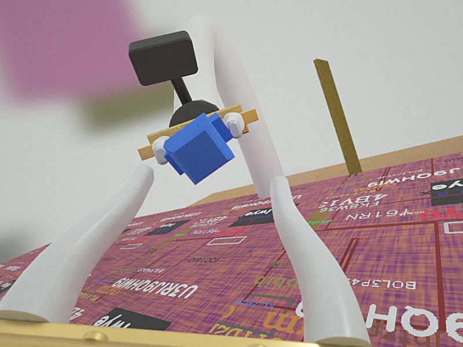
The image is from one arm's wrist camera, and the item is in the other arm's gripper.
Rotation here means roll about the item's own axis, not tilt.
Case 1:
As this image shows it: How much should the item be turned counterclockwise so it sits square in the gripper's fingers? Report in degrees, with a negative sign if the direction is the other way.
-17
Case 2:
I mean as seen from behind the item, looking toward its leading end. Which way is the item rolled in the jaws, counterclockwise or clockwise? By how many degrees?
17° clockwise
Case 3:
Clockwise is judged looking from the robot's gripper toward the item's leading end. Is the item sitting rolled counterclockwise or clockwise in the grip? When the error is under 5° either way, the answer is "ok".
clockwise
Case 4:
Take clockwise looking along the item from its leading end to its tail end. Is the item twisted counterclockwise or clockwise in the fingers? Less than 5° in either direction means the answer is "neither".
counterclockwise
